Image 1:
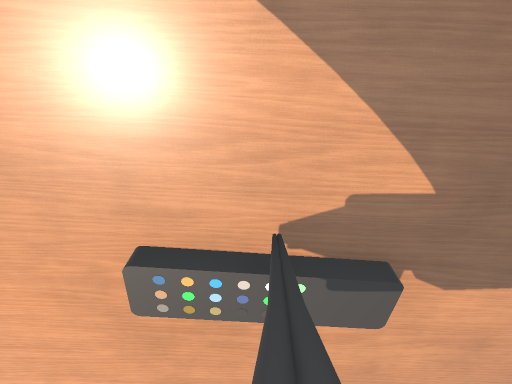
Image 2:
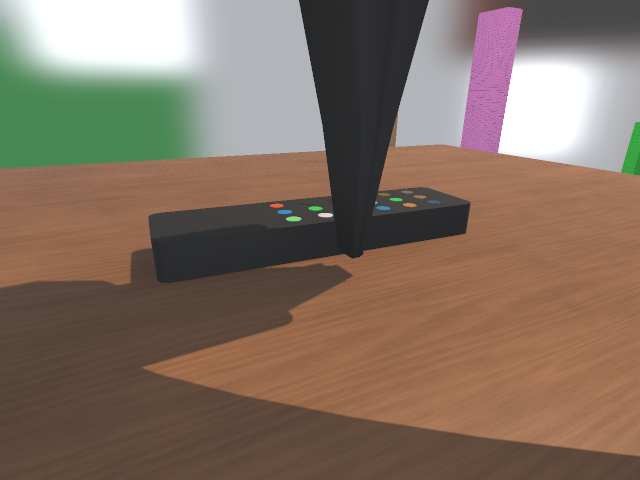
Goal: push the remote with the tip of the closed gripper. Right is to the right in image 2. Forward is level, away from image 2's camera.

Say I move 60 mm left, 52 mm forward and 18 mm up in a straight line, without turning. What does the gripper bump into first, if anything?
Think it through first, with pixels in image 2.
Path of the gripper's tip: (349, 253) to (230, 182)
Height above the table: 7 mm to 26 mm
After 10 mm, a finger hits the remote at (327, 221).
Answer: The remote
